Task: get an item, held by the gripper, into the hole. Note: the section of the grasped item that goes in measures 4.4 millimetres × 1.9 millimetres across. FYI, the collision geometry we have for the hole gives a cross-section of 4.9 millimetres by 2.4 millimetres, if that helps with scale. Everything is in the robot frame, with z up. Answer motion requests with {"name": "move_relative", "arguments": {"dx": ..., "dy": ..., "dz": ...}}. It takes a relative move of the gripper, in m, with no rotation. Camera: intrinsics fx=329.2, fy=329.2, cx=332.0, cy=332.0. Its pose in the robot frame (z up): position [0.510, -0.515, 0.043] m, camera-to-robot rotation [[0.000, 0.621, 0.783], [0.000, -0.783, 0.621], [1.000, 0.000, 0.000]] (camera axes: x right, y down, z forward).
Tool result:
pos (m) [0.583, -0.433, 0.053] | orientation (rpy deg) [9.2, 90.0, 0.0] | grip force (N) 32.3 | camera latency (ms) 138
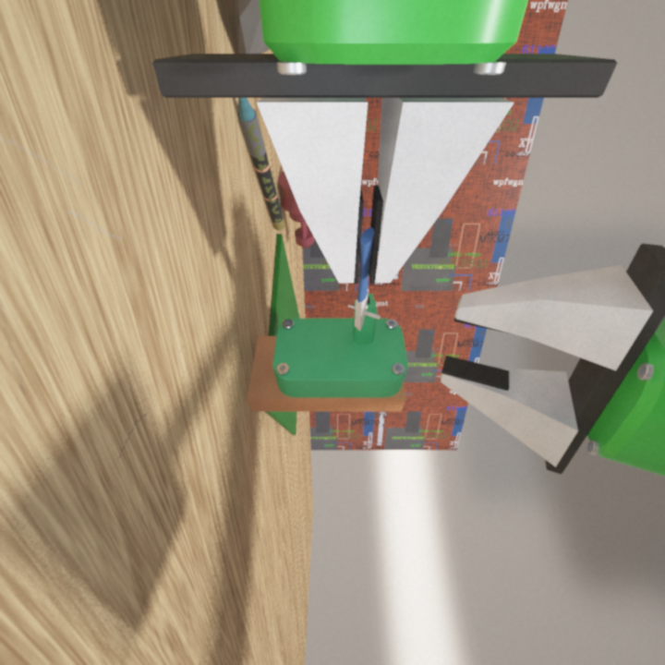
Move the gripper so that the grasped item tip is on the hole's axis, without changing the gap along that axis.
{"name": "move_relative", "arguments": {"dx": 0.000, "dy": 0.018, "dz": 0.004}}
